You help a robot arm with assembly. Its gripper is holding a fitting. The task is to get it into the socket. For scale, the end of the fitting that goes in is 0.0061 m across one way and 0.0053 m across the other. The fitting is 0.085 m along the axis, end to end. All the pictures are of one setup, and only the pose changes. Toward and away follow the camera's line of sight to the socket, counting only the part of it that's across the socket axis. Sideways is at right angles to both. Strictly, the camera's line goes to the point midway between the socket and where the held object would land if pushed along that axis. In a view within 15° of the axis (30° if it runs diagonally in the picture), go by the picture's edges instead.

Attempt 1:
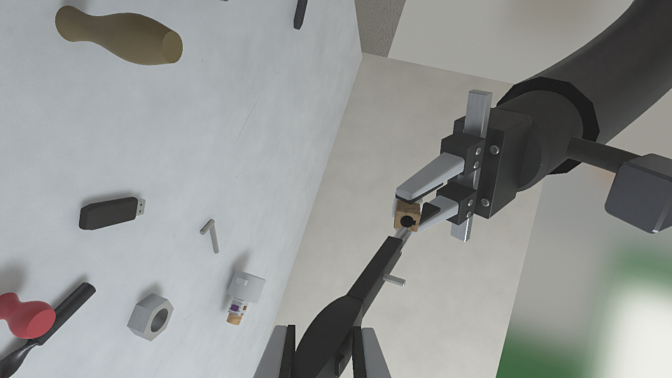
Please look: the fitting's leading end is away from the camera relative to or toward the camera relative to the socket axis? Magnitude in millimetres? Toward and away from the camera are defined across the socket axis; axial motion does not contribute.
Toward, 0.8 mm
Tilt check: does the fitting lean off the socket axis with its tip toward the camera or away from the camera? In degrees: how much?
Toward, 4°
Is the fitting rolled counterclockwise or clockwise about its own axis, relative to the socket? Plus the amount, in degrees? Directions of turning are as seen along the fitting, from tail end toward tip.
Counterclockwise, 4°

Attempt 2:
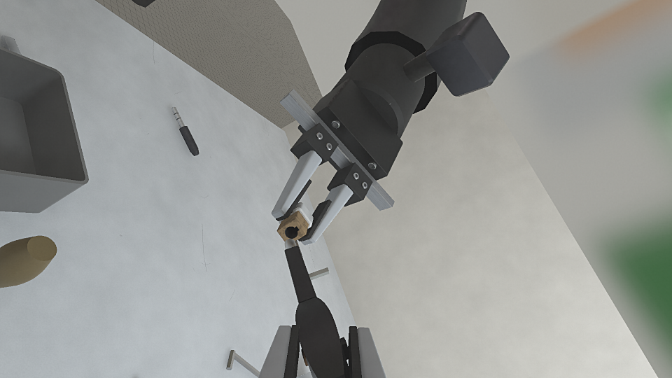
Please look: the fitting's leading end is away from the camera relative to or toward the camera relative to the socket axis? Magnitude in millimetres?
Away, 2.1 mm
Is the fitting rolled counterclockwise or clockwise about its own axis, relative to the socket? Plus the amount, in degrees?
Clockwise, 20°

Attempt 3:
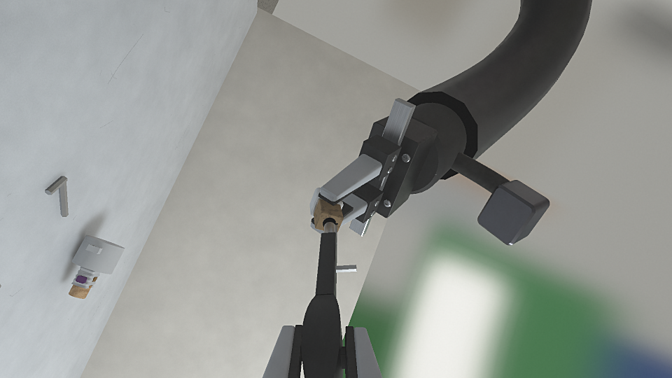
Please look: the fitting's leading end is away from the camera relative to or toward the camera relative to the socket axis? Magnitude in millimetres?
Toward, 0.1 mm
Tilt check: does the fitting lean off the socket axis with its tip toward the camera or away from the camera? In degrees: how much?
Away, 3°
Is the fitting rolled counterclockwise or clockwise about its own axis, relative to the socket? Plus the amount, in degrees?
Counterclockwise, 25°

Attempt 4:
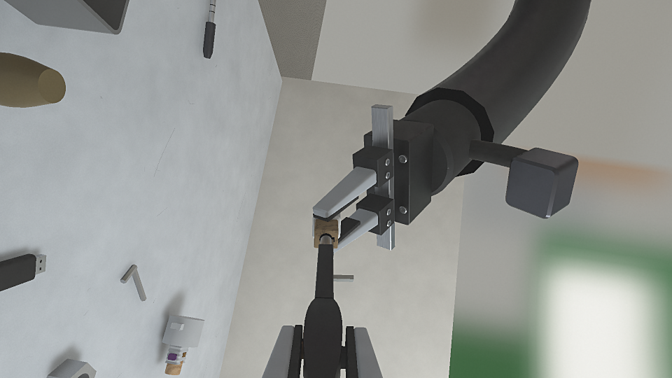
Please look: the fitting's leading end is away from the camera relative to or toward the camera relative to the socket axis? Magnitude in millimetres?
0.0 mm
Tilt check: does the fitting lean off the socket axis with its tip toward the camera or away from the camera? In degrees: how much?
0°
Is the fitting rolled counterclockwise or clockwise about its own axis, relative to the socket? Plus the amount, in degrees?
0°

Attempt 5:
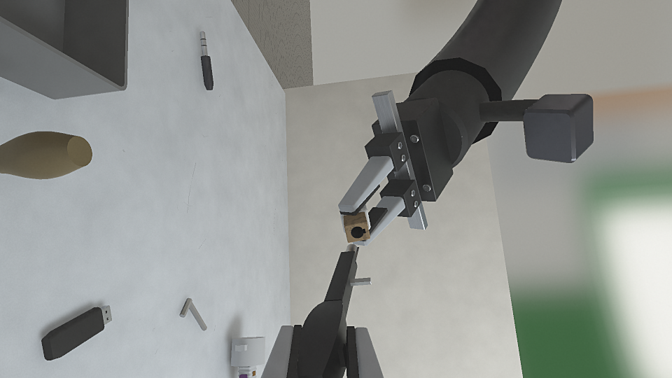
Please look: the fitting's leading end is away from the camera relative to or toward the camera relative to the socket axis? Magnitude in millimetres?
Away, 4.3 mm
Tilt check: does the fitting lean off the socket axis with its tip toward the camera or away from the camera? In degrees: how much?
Away, 5°
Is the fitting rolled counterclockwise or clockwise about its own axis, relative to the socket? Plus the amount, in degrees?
Clockwise, 2°

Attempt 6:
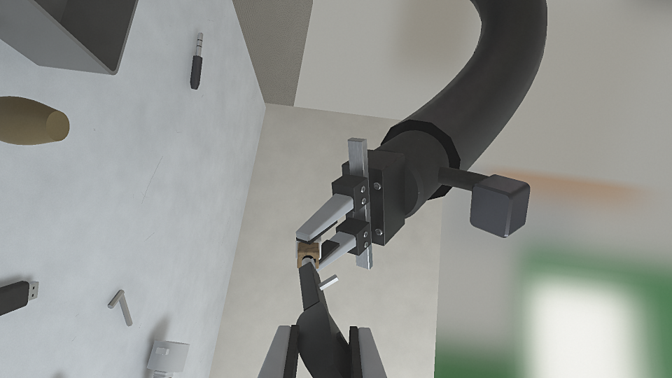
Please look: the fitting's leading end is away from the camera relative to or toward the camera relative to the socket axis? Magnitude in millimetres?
Toward, 6.8 mm
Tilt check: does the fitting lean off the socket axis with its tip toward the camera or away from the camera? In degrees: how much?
Away, 6°
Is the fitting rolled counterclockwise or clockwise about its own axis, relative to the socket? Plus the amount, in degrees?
Counterclockwise, 31°

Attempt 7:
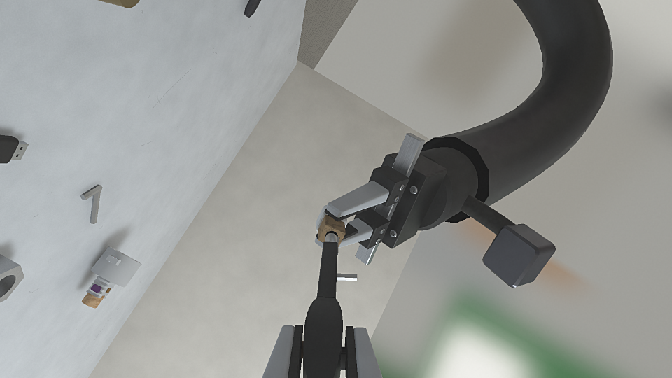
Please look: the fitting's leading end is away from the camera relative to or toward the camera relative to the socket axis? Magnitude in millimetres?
Toward, 3.7 mm
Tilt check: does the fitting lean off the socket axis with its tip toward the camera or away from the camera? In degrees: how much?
Toward, 1°
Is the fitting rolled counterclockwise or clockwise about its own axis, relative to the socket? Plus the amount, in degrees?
Counterclockwise, 23°

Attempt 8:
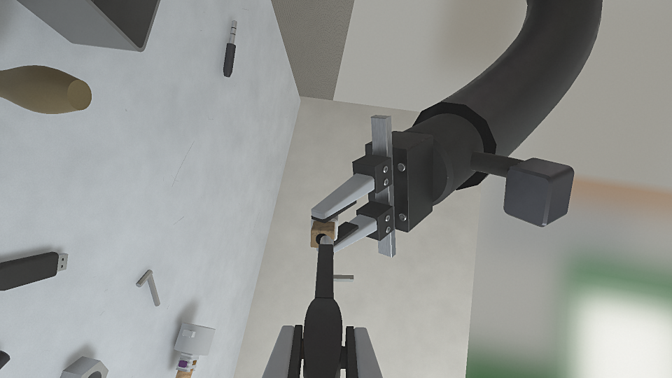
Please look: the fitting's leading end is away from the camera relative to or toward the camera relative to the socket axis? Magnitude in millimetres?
Toward, 3.6 mm
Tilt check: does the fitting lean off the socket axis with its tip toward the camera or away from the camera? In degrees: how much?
Toward, 3°
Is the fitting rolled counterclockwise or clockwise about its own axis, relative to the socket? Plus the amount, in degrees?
0°
